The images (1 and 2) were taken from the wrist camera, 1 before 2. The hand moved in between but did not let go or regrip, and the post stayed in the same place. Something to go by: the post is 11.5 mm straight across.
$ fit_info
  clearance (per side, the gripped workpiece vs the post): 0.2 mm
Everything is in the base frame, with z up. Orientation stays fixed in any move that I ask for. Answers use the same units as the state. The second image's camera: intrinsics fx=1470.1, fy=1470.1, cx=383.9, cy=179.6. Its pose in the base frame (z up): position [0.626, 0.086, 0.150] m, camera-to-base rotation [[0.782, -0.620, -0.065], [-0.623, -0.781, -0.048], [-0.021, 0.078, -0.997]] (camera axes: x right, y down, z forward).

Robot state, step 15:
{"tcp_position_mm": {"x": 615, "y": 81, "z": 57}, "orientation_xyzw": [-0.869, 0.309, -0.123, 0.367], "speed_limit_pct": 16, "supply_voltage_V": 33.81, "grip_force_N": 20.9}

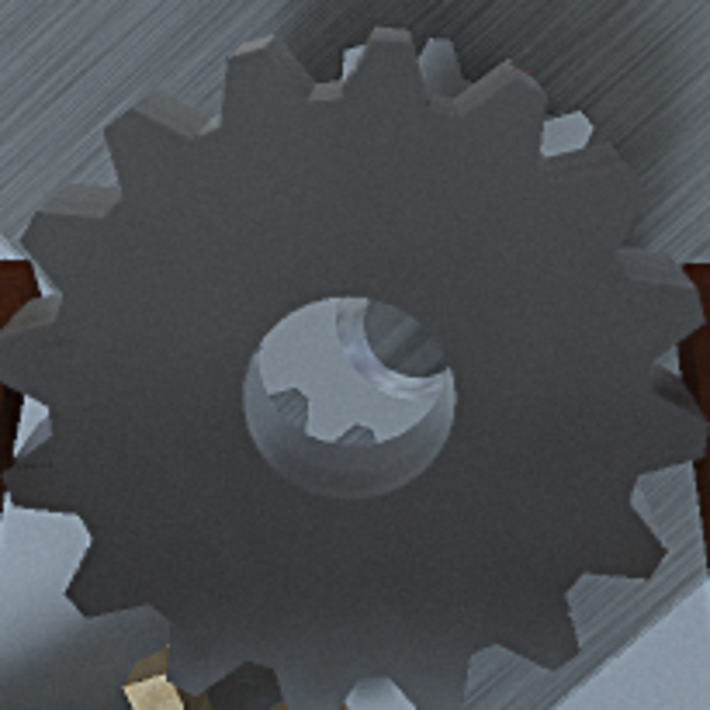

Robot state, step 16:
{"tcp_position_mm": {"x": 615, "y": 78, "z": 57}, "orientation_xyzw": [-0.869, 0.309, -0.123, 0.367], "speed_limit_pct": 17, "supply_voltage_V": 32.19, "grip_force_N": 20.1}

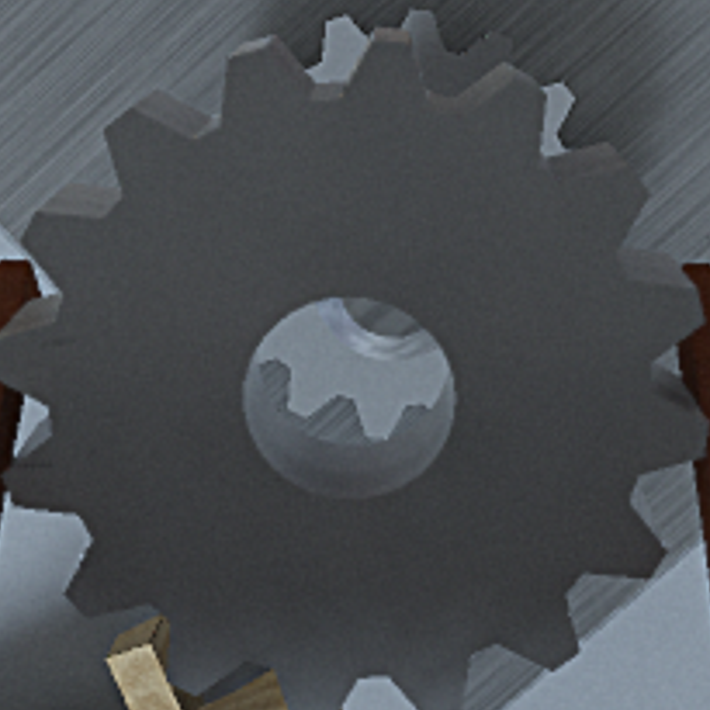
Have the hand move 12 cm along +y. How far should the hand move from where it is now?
{"x": 0, "y": 120, "z": 0}
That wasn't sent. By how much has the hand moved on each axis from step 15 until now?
{"x": 0, "y": -3, "z": 0}
